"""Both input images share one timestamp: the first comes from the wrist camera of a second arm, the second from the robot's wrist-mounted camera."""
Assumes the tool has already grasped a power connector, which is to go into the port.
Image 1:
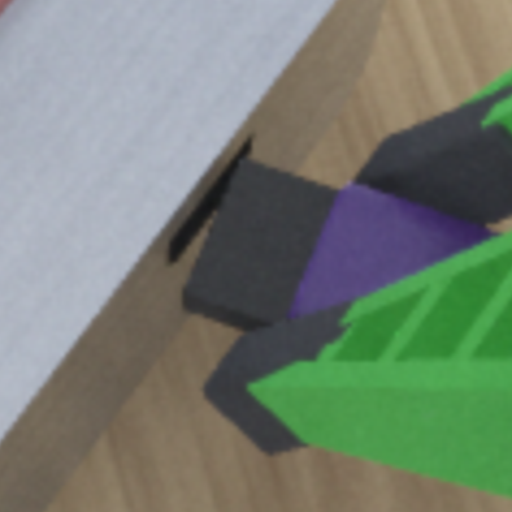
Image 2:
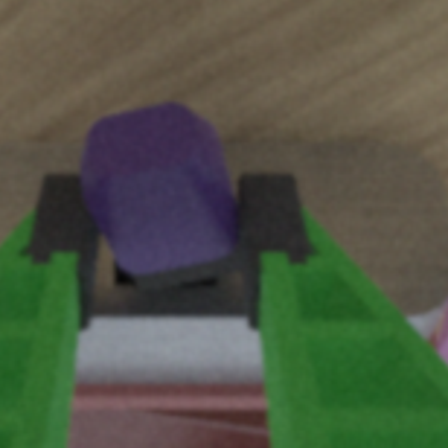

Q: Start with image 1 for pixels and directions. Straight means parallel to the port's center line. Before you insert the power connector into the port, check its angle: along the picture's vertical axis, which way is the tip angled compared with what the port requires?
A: Down
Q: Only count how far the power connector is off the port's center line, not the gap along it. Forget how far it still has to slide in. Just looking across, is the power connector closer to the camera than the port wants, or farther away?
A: closer
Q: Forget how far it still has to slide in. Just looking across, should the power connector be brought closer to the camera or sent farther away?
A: farther away
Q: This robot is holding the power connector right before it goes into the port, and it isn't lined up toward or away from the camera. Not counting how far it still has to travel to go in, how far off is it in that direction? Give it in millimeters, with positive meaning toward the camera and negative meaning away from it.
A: +2.2 mm
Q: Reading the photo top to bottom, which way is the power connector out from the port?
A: Toward the bottom
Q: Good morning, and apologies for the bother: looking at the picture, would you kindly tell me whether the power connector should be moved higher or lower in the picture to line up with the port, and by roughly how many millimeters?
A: Higher, by 2.8 mm
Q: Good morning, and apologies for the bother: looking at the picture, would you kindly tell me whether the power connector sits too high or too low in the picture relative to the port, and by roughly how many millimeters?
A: Too low, by 2.8 mm
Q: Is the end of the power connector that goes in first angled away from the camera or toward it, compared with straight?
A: toward
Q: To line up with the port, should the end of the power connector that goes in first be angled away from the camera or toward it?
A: away
